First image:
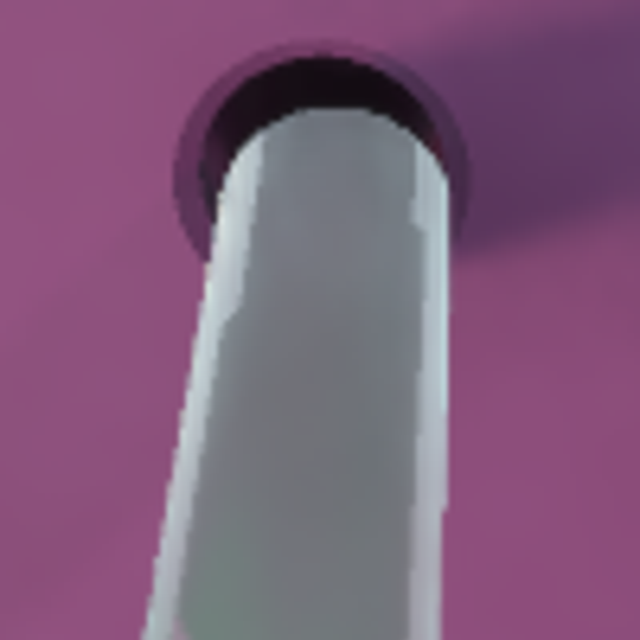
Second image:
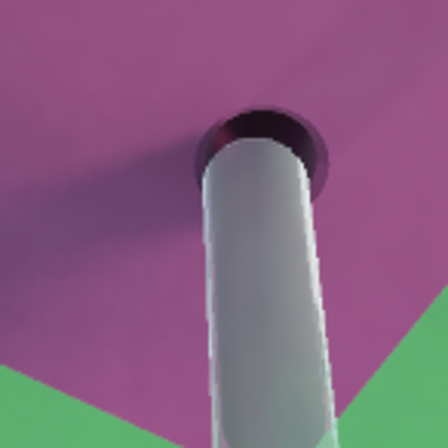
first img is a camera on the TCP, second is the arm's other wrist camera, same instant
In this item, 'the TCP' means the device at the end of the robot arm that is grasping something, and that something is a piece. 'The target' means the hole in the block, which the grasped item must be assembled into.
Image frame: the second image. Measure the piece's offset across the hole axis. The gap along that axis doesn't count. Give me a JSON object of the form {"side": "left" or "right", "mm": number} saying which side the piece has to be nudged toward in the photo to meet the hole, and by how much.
{"side": "right", "mm": 0.6}

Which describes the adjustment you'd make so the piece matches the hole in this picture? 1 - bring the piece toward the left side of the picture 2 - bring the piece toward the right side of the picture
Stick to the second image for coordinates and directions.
2
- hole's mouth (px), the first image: (321, 182)
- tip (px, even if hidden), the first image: (336, 207)
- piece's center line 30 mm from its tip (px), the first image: (297, 586)
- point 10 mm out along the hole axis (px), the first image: (309, 288)
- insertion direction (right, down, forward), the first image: [0.05, -0.46, 0.89]
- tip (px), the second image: (254, 179)
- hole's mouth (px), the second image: (261, 166)
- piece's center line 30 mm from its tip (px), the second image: (273, 418)
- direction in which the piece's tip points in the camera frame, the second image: [-0.05, -0.68, 0.73]
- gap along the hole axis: 2.1 mm
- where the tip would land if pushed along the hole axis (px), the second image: (253, 165)
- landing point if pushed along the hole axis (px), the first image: (339, 186)
